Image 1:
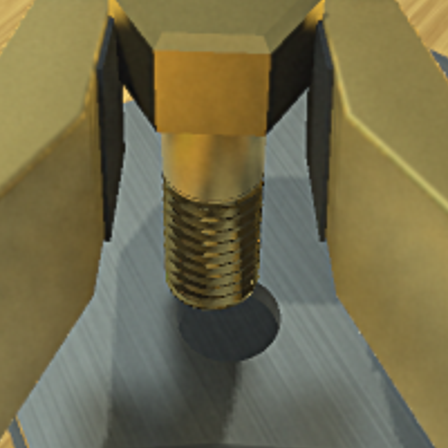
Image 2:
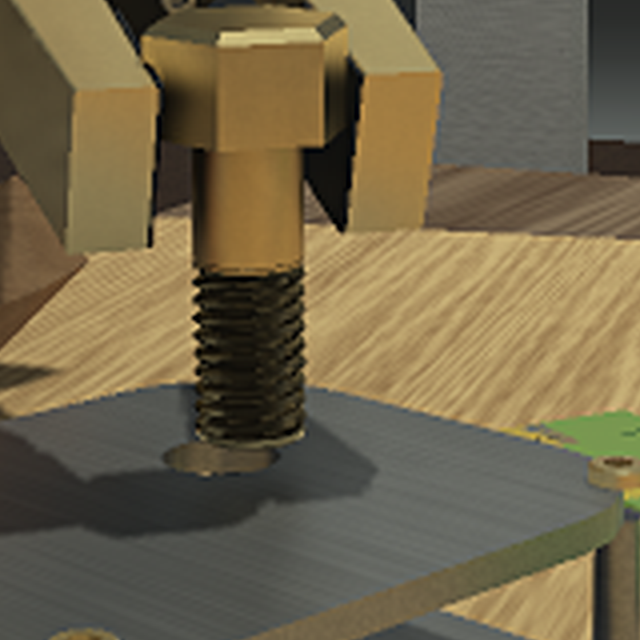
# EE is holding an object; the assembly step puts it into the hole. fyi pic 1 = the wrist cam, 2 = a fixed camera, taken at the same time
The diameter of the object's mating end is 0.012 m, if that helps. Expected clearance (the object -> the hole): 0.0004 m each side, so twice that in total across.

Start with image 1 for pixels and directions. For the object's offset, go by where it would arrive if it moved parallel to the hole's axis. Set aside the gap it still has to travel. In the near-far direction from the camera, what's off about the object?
It's too far from the camera.
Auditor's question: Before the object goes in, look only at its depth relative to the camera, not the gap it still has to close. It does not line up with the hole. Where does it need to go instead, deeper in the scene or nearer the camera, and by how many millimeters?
Nearer the camera, 3.8 mm
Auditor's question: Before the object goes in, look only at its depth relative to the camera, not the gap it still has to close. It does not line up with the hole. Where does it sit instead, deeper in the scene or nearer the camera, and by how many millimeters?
Deeper in the scene, 3.8 mm
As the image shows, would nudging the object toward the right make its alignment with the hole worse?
No
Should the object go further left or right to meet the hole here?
right
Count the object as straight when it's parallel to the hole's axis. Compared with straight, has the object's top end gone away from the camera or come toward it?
Away
